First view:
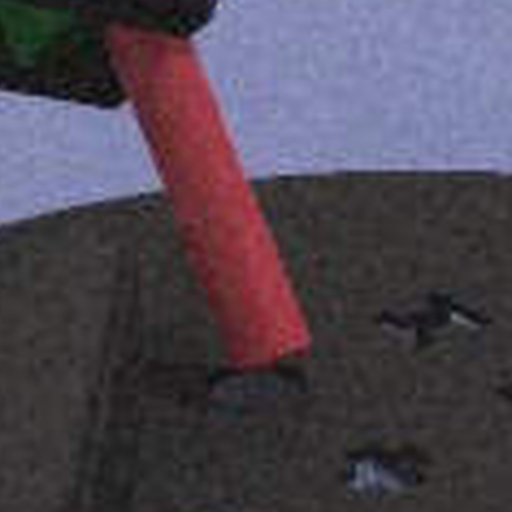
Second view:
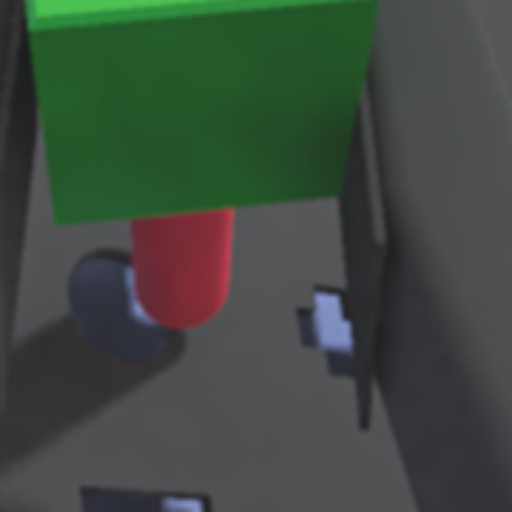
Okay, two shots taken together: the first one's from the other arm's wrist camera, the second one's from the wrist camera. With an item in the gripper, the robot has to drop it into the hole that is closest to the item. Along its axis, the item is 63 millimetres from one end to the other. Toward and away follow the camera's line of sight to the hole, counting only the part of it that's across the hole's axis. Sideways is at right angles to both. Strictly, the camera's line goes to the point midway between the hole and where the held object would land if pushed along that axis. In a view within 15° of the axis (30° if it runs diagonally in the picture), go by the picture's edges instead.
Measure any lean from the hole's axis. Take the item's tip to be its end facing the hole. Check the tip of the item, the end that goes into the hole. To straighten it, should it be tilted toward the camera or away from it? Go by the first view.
Away from it

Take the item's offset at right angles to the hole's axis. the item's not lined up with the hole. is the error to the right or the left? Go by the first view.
to the right

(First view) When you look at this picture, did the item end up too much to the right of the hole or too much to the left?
right

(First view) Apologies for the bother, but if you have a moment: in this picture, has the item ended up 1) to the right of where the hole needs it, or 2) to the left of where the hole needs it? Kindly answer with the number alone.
1

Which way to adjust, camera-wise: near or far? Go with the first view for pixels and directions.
Far.

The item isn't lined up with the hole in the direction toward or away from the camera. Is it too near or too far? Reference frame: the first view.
Too near

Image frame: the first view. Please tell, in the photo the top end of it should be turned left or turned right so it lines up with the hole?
right

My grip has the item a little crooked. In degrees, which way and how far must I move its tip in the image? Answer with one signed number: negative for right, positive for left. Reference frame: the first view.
18°

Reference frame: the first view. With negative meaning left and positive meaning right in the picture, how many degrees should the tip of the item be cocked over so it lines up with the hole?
-18°
